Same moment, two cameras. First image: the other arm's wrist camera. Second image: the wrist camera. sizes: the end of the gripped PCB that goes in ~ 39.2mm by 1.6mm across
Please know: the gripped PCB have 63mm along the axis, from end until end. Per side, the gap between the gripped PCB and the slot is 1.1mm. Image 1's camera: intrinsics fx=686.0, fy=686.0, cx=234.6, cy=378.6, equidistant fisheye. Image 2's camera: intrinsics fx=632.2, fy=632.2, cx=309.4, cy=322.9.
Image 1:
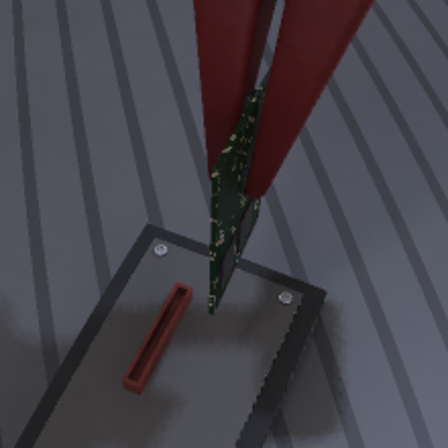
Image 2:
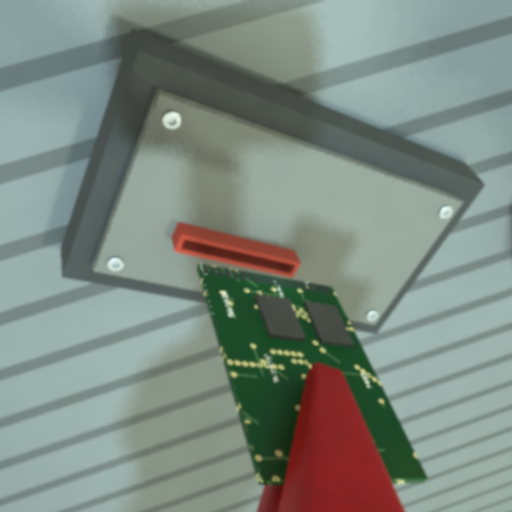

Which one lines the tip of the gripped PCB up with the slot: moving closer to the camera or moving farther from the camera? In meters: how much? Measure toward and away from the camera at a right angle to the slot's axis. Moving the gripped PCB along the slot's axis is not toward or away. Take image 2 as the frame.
Farther, 0.0253 m
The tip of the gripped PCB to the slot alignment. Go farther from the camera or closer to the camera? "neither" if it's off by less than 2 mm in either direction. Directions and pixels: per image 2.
Farther
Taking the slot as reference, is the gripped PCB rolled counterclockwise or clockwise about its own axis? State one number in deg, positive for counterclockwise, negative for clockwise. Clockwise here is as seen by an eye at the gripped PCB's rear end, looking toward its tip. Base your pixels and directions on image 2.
3
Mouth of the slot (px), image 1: (158, 332)
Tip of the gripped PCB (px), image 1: (234, 263)
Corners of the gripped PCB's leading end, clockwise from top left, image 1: (253, 217), (258, 218), (213, 315), (208, 313)
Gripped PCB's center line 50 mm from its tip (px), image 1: (243, 153)
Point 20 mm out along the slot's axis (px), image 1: (154, 304)
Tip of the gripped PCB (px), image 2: (268, 277)
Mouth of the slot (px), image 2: (240, 257)
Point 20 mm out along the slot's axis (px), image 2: (255, 296)
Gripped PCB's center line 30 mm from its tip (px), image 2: (301, 359)
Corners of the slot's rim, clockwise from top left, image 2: (184, 239), (295, 265), (290, 273), (180, 248)
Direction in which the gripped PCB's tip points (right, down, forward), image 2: [-0.30, -0.68, 0.67]
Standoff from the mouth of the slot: 0.0411 m
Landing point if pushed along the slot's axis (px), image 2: (233, 192)
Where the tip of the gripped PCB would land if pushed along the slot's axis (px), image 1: (229, 327)
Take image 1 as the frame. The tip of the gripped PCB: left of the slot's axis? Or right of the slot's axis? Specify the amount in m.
Right, 0.0258 m
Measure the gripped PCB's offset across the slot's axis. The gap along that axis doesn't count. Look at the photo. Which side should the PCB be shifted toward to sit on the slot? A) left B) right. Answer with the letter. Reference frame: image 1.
A
